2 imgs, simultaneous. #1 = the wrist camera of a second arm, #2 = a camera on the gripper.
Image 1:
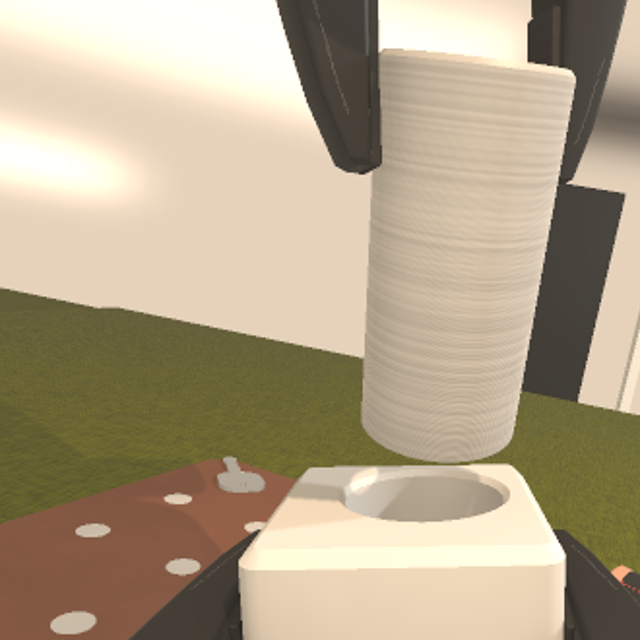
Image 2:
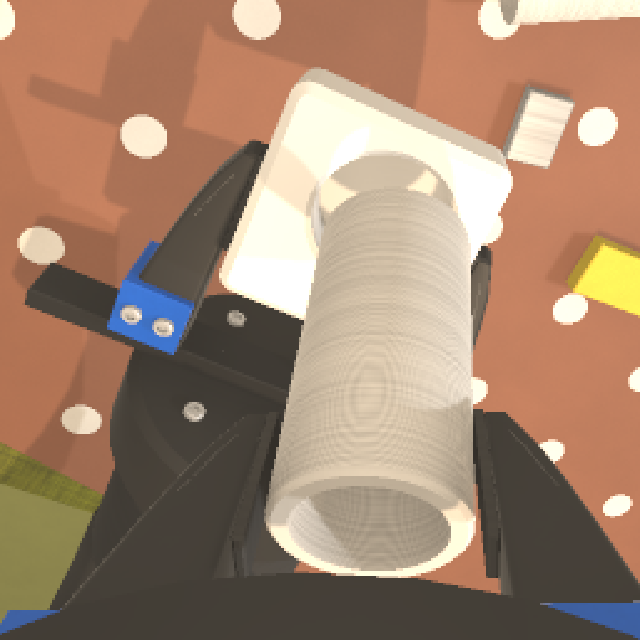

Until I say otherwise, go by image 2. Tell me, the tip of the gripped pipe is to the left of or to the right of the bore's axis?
Right
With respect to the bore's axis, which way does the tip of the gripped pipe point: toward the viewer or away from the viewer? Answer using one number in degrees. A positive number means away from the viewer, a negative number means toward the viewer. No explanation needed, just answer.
-19
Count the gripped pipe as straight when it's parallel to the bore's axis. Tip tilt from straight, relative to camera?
19° toward the camera.
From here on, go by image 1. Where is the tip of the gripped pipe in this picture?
[437, 420]
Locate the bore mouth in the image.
[424, 492]
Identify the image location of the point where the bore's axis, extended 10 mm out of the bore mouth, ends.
[424, 441]
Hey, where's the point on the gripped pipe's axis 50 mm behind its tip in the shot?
[468, 137]
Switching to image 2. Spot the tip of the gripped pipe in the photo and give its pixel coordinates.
[395, 247]
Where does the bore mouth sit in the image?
[382, 225]
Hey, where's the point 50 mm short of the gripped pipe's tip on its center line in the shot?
[375, 466]
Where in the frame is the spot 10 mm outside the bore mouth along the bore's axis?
[380, 242]
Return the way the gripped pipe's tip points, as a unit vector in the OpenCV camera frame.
[0.03, -0.66, 0.75]
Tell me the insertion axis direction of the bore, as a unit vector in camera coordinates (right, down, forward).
[-0.01, -0.38, 0.93]
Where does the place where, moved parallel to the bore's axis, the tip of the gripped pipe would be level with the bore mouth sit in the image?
[397, 223]
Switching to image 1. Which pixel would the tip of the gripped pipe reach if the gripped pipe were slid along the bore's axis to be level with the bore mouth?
[438, 489]
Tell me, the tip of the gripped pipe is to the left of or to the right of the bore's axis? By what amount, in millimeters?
Right, 2.7 mm
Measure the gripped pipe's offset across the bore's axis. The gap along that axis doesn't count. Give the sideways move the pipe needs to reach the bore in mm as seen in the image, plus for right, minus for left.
-2.7 mm
